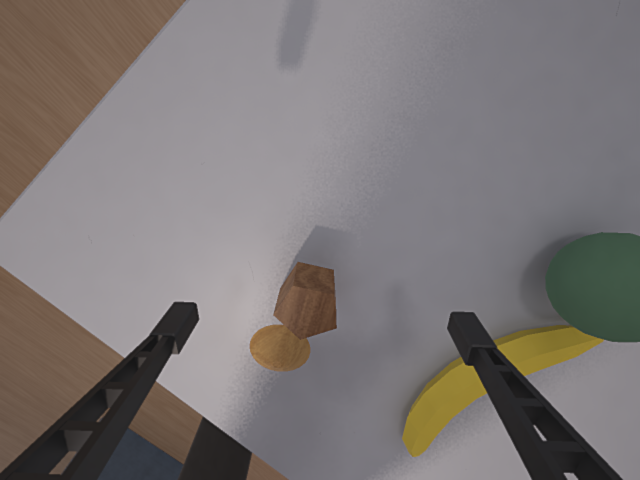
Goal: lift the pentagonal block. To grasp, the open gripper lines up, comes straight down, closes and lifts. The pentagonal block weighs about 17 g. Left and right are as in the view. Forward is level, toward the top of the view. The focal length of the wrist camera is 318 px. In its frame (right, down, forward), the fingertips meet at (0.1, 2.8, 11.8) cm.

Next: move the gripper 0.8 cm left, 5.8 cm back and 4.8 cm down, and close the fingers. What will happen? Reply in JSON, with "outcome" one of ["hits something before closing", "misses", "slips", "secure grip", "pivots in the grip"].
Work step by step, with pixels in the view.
Open fingertips: (231, 342) and (389, 348)
Their height above the table: 3.6 cm
Way in: clear.
Between the pads: nothing. They close 0.7 cm short of it.
Answer: {"outcome": "misses"}
